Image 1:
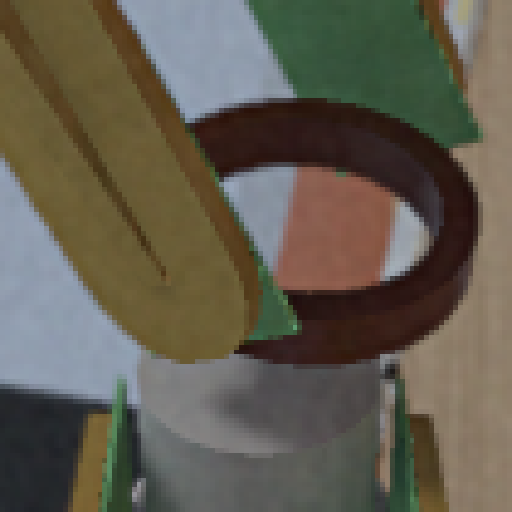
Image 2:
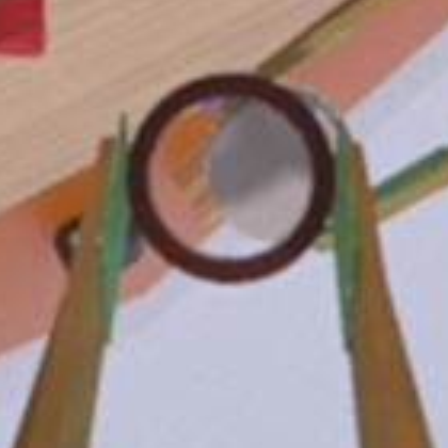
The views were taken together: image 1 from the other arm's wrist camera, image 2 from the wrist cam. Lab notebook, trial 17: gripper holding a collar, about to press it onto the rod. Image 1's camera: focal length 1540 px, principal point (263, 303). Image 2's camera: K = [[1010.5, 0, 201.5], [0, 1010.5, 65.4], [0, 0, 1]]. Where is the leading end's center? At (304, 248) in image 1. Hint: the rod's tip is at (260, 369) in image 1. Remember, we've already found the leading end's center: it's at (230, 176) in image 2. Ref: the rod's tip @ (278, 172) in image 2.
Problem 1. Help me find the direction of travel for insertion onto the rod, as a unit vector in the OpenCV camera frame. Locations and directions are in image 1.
[0.00, 0.79, 0.61]
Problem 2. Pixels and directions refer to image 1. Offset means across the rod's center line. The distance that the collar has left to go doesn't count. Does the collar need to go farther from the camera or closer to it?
Closer to the camera, by 6.0 mm.
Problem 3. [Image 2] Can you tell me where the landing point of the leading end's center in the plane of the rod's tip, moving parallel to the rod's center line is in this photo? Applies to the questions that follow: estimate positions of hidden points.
(234, 169)
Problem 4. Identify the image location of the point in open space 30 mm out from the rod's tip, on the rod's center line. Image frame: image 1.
(259, 84)
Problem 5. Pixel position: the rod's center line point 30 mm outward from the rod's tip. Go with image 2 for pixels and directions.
(275, 196)
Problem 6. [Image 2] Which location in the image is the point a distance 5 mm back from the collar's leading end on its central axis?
(230, 177)
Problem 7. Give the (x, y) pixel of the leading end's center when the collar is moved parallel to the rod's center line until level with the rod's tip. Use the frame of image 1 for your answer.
(302, 329)
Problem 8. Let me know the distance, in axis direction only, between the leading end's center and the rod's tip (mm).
9.5 mm
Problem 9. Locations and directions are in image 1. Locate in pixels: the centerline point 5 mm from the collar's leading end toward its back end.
(307, 206)
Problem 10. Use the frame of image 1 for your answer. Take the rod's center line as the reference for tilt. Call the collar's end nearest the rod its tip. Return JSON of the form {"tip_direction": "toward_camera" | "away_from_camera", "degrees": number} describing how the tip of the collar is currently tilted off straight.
{"tip_direction": "away_from_camera", "degrees": 5}
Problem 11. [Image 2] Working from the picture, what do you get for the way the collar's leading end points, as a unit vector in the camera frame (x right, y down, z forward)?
[0.03, 0.08, 1.00]
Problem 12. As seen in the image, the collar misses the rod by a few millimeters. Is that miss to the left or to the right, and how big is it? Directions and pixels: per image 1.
To the right, 4.0 mm
